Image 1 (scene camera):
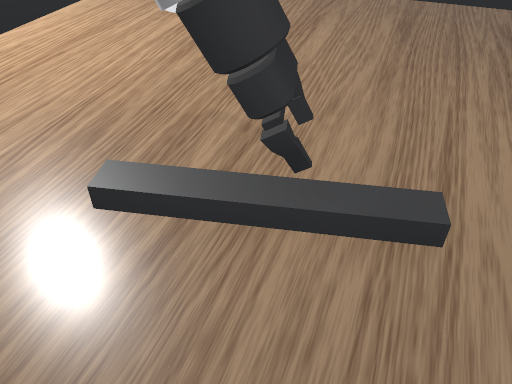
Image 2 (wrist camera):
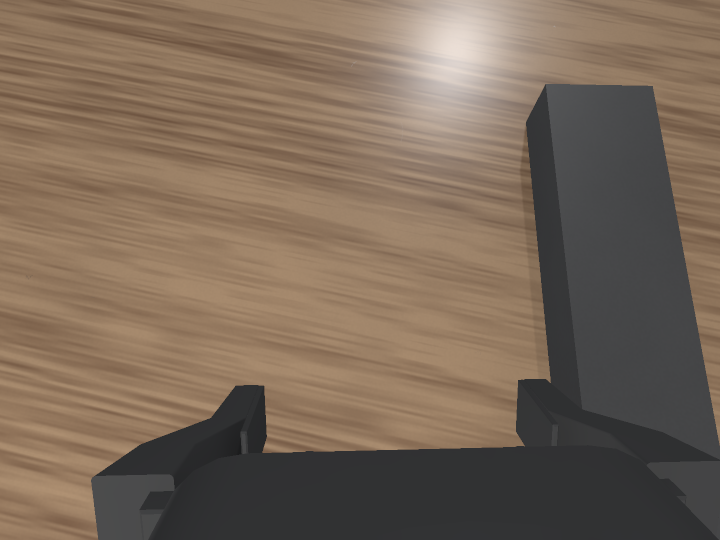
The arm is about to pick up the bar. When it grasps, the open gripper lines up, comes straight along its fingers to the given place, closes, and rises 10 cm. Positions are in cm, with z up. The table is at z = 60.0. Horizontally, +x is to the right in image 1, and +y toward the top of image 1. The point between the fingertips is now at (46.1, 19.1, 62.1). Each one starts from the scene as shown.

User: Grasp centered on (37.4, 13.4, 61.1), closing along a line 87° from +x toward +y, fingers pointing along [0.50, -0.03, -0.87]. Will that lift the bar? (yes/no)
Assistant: yes

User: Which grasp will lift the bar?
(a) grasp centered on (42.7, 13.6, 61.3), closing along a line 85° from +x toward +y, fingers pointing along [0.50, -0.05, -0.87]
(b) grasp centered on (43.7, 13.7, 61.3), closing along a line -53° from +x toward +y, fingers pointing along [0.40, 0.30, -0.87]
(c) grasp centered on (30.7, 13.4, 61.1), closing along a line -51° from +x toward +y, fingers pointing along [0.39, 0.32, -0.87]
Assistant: (a)

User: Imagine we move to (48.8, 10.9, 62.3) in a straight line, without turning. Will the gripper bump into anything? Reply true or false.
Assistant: true

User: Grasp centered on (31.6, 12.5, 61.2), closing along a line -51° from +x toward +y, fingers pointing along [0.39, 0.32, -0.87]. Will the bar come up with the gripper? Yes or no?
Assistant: No

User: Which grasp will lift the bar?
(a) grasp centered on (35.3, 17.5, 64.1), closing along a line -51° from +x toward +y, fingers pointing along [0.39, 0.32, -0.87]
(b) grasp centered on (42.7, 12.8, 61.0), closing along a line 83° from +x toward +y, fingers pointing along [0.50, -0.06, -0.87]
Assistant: (b)

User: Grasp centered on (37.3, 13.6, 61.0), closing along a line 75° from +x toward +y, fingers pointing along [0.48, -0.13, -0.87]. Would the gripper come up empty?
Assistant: No.

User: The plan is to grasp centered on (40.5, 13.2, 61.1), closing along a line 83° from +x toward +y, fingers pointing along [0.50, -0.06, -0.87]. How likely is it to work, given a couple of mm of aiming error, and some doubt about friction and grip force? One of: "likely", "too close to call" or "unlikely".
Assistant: likely

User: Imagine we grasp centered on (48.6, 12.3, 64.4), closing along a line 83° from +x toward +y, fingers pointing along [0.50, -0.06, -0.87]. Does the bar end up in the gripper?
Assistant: No

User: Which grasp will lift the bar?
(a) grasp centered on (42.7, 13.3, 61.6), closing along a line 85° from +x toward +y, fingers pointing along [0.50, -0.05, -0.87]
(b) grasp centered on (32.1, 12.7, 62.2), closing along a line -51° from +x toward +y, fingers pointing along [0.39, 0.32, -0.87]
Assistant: (a)
